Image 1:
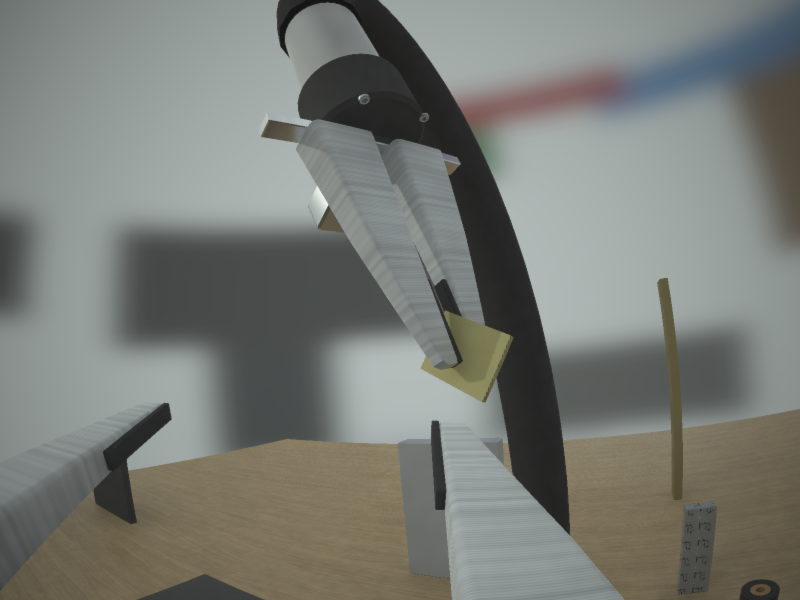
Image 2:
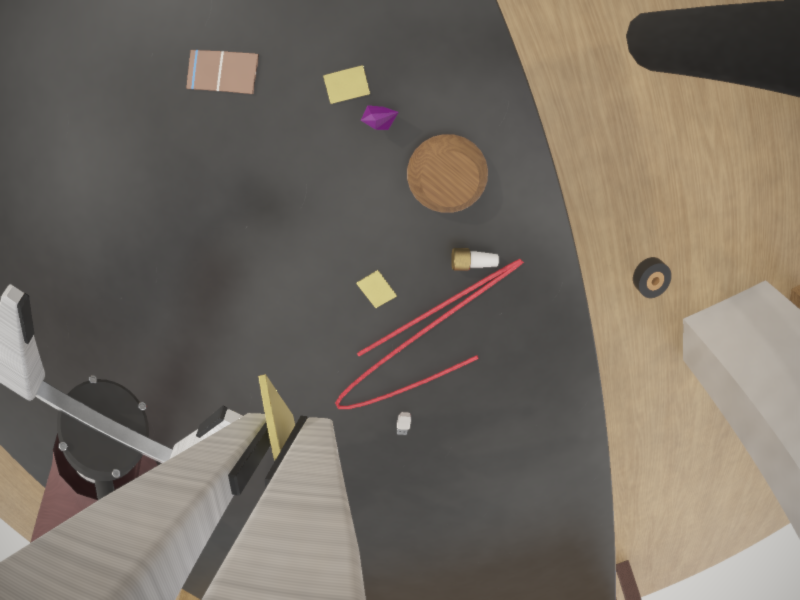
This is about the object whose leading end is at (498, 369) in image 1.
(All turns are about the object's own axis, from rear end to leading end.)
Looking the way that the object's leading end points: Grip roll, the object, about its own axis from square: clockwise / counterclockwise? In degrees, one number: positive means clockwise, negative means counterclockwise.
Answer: -20
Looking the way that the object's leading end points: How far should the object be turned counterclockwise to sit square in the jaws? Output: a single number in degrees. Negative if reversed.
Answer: -20
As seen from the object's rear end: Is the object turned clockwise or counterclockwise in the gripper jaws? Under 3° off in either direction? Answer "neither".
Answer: counterclockwise
